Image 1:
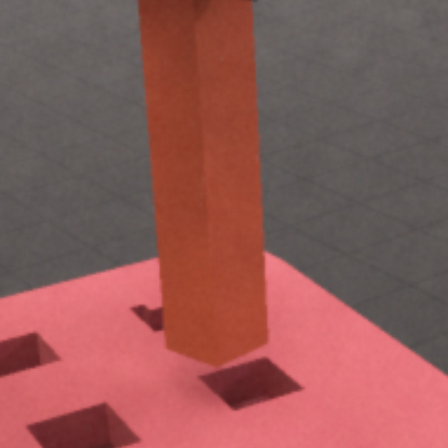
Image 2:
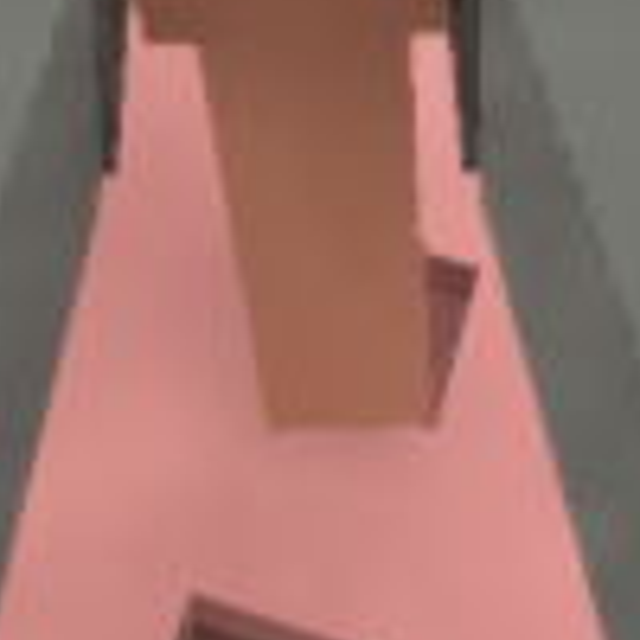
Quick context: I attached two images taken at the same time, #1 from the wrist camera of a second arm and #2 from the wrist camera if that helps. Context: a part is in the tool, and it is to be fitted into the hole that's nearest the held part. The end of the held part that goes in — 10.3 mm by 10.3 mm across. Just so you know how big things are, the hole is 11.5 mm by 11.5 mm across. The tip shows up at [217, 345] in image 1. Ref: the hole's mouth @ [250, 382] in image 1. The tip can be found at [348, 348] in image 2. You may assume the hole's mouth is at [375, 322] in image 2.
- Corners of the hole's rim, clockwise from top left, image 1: [197, 376], [265, 356], [305, 389], [234, 411]
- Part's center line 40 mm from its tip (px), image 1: [199, 67]
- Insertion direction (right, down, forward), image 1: [0.07, 0.89, 0.46]
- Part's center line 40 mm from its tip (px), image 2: [311, 42]
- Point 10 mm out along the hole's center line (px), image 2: [376, 264]
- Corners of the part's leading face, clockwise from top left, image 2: [267, 274], [426, 268], [433, 425], [268, 430]
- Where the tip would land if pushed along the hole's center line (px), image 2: [348, 388]
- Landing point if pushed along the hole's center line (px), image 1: [219, 390]
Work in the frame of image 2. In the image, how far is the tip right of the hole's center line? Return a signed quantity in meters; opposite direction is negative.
-0.0017
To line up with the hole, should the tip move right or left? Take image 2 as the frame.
Right
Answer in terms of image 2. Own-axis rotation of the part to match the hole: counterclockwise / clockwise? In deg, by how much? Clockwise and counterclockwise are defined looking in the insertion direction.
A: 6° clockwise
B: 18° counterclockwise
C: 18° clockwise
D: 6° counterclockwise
C
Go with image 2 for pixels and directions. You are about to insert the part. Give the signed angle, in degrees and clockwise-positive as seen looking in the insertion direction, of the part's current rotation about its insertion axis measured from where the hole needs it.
-18°
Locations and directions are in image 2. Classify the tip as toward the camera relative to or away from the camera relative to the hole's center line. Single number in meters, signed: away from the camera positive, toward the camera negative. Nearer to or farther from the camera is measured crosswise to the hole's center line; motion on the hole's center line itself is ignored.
-0.0045
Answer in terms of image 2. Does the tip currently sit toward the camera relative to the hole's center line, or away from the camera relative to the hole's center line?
Toward
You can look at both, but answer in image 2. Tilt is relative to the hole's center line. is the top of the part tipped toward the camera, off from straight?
no
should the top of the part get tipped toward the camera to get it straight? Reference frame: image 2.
yes
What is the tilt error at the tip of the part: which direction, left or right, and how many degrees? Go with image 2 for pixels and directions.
Right, 3°
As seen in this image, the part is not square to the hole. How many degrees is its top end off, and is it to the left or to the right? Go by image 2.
3 degrees, to the left
